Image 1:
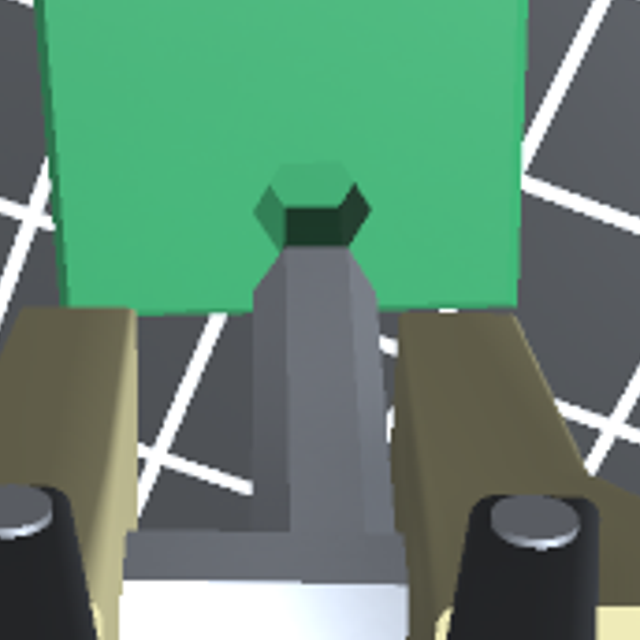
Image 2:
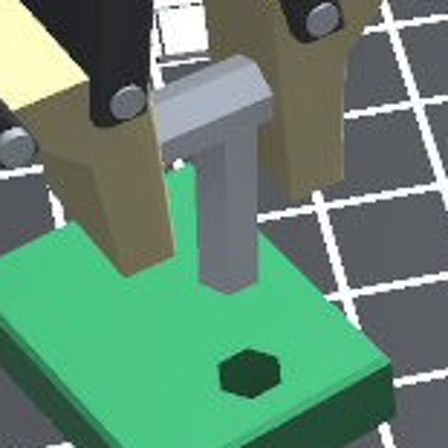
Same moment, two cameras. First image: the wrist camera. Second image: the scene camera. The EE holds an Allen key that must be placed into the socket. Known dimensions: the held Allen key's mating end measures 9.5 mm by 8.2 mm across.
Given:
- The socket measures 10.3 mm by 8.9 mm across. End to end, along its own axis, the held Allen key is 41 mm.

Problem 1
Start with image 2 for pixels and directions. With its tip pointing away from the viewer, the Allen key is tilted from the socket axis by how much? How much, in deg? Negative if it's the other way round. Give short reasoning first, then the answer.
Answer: Tip at [228, 271]
30 mm back along its center line: [225, 132]
If it were straight, that would be at [204, 114]
The difference has a component of 18.6 px toward the viewer
At about 5.12 px/mm, that's 18.6 / 5.12 = 3.6 mm
Its back end leans asin(3.6 / 30) = 7° that way, so its tip points away from the viewer
Answer: 7
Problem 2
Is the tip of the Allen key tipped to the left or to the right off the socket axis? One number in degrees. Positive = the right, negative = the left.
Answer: -4
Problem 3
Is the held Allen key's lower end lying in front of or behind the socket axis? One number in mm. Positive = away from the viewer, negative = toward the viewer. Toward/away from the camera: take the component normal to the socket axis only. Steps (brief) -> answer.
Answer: Image 2: tip at [228, 271], socket at [249, 373]
Image 1: tip at [314, 287], socket at [312, 211]
Let g be the gap along the axis, d the offset away from image 2's camera, and s the offset to the right in image 2
s ≈ -0.8 mm
In image 2 it looks 14.6 mm out along the axis: 0.68 g + 0.73 d = 14.6
In image 1 it looks 5.9 mm out along the axis: 0.4 g - 0.81 d + 0.42 s = 5.9
Solving: g = 19.4 mm, d = 1.9 mm
Answer: 1.9
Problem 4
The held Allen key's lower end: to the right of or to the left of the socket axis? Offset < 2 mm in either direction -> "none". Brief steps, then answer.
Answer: Tip at [228, 271], socket at [249, 373]
Gap along the axis ≈ 19.5 mm
Pushed straight in, it lands at [242, 365]
Its miss has a component of 5.9 px to the left
Scale that way ≈ 6.98 px/mm
Offset = 5.9 / 6.98 = 0.8 mm
Answer: none
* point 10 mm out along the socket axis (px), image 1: [312, 259]
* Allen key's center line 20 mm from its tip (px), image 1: [320, 447]
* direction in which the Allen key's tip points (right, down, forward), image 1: [0.05, -0.61, 0.79]
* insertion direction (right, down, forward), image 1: [0.07, -0.49, 0.87]
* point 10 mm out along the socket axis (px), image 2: [242, 326]
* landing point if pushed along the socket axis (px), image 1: [312, 189]
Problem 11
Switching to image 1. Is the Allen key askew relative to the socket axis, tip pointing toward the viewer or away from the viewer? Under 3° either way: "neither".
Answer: toward
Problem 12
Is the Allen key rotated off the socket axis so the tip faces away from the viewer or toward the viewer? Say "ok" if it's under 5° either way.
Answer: toward
